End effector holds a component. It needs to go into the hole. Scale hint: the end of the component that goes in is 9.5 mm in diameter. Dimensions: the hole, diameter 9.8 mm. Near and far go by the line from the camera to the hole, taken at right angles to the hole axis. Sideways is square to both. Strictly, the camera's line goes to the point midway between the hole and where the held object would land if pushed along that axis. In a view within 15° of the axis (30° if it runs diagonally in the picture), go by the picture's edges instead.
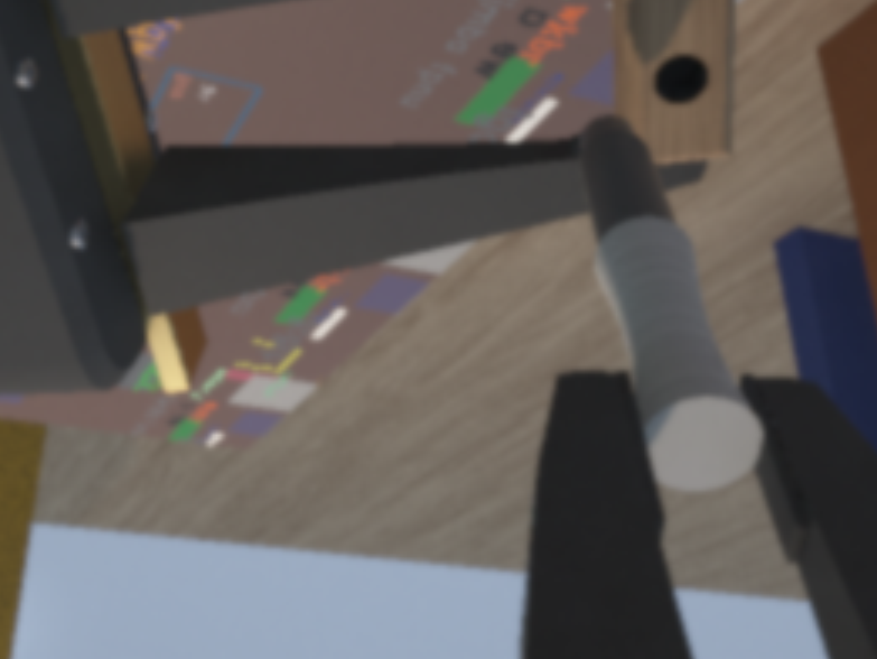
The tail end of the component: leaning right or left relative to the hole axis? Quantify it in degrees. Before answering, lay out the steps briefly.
Tip at (607,138)
50 mm back along its center line: (663,320)
If it were straight, that would be at (676,321)
The difference has a component of 11.7 px left
At about 7.59 px/mm, that's 11.7 / 7.59 = 1.5 mm
Its tail end leans asin(1.5 / 50) = 2° that way, so its tip points right
=> left, 2°
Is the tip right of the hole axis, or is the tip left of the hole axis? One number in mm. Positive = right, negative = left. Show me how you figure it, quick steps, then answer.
Tip at (607,138), hole at (681,79)
Gap along the axis ≈ 7.1 mm
Pushed straight in, it lands at (599,118)
Its miss has a component of 90.1 px left
Scale that way ≈ 5.9 px/mm
Offset = 90.1 / 5.9 = 15.3 mm
=> -15.3
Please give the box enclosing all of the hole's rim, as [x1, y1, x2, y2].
[653, 53, 709, 104]
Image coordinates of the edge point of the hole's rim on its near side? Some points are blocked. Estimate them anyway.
(671,56)
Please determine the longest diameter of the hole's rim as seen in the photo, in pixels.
58 px
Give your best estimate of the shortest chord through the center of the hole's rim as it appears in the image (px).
49 px
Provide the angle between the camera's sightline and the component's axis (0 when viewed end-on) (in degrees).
30°
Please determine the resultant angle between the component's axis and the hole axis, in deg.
2°
